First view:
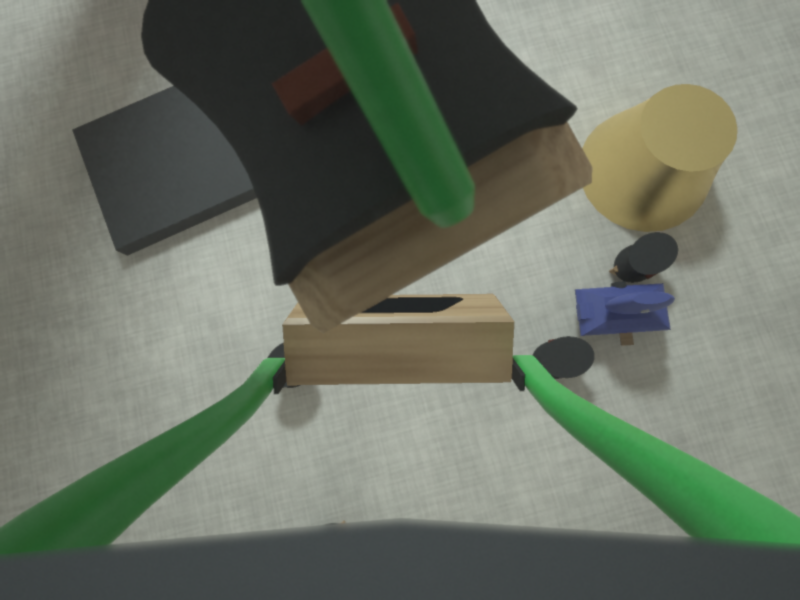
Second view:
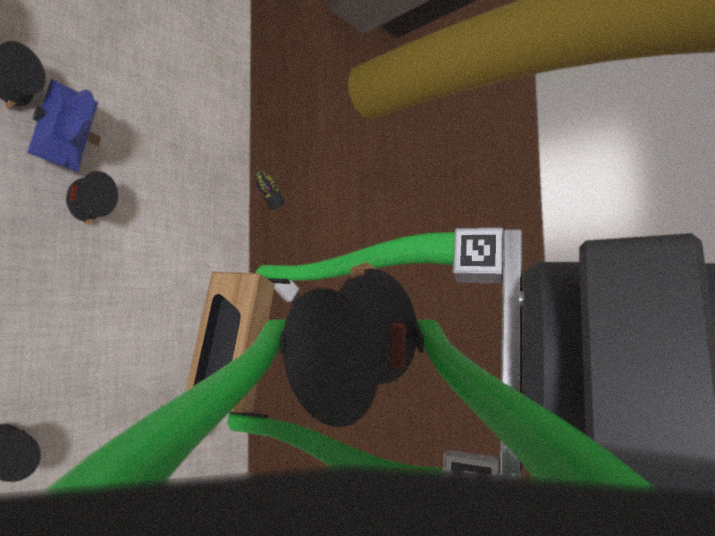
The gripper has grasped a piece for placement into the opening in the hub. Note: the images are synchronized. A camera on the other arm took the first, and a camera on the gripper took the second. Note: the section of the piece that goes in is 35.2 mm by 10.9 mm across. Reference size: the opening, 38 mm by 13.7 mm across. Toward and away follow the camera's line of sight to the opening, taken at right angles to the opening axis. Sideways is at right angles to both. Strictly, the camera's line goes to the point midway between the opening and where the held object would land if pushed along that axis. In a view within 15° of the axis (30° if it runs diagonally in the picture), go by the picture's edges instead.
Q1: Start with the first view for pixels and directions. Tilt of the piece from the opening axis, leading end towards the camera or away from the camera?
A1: Towards
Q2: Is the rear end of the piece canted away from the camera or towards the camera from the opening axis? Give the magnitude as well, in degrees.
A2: Away, 14°
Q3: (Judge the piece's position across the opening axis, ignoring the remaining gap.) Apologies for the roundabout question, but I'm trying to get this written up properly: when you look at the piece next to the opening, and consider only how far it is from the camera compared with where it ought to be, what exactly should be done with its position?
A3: Move it farther from the camera
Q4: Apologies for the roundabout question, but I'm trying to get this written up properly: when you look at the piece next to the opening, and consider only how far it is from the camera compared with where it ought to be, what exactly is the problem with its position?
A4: It's too close to the camera
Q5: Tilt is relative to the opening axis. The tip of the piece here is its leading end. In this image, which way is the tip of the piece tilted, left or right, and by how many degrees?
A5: Right, 29 degrees
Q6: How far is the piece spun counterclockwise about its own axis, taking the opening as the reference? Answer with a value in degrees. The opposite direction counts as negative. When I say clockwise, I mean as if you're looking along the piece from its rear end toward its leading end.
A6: -3
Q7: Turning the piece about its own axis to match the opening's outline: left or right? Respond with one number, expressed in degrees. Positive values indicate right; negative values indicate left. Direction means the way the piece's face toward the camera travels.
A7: 3
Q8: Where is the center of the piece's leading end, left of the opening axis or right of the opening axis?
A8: Right
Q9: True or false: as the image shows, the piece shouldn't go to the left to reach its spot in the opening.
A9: False
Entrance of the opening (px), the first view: (388, 304)
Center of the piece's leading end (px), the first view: (452, 260)
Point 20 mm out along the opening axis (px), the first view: (386, 222)
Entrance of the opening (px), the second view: (219, 343)
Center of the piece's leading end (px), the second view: (382, 321)
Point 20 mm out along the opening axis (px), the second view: (188, 333)
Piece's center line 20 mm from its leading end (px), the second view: (351, 342)
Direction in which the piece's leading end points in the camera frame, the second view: [0.46, -0.17, 0.87]
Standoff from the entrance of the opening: 23.9 mm
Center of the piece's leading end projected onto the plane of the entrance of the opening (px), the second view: (394, 335)
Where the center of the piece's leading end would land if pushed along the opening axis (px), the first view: (448, 466)
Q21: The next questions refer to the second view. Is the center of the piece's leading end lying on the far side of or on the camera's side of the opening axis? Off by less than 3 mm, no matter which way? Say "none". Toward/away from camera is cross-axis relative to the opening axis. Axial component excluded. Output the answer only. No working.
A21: Camera's side
